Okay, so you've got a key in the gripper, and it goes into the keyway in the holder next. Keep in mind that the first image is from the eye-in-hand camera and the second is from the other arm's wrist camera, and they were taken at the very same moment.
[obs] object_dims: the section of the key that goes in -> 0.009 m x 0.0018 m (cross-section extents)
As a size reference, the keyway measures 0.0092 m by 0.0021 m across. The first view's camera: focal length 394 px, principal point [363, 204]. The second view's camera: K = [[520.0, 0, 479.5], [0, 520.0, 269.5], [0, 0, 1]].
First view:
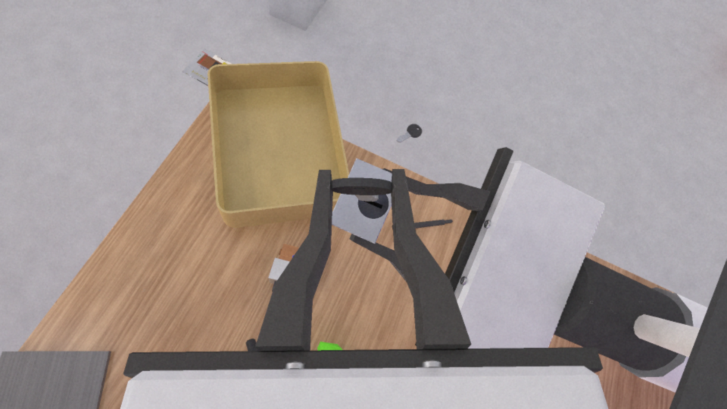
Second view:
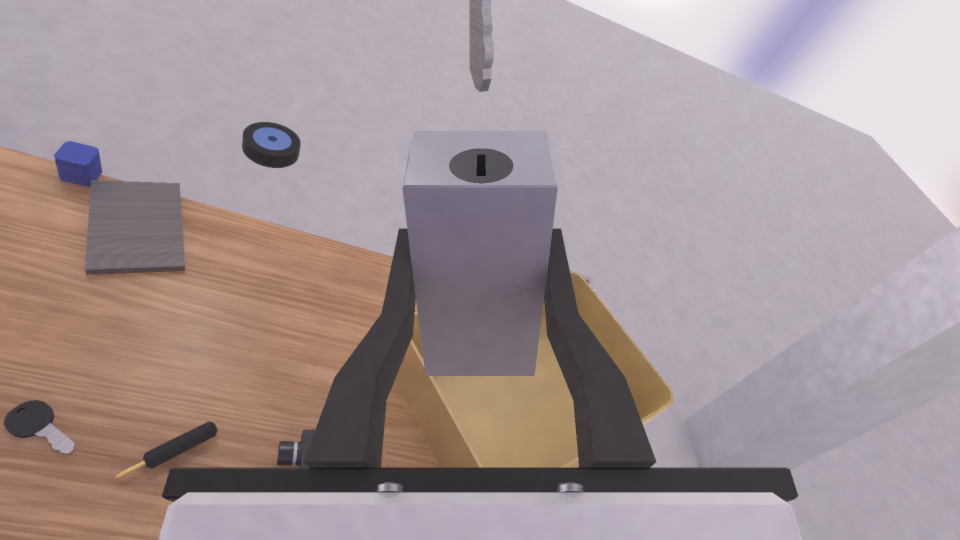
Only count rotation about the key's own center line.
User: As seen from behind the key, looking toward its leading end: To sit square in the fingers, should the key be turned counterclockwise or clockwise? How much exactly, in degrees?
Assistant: Counterclockwise, 2 deg
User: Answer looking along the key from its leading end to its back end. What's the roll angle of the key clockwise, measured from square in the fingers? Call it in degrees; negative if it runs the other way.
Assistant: -2
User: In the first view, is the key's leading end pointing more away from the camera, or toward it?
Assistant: Away
